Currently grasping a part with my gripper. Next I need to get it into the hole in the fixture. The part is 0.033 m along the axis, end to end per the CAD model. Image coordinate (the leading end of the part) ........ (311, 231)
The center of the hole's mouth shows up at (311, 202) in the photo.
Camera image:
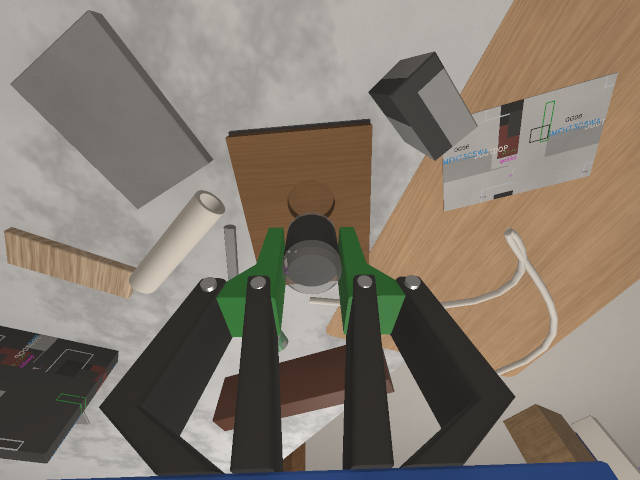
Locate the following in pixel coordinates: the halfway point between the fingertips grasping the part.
(311, 248)

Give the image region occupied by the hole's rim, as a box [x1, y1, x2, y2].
[287, 179, 334, 224]

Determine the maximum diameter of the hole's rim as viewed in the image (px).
48

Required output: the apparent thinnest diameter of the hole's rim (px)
44

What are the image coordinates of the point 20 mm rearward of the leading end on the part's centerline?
(311, 254)

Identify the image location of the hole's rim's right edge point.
(334, 203)

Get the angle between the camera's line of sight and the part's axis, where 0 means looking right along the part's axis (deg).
29.2

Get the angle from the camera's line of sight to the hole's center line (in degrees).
23.0

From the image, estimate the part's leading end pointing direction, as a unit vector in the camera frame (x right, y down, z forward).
[-0.03, -0.52, 0.86]

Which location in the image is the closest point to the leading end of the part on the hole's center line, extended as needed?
(311, 223)

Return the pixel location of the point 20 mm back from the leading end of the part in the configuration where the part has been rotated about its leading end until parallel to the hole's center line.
(311, 254)

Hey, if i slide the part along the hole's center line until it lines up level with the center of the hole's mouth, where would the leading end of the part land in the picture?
(311, 209)

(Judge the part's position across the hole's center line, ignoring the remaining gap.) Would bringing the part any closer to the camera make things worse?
No

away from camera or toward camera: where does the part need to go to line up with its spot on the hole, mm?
toward camera, 4.1 mm
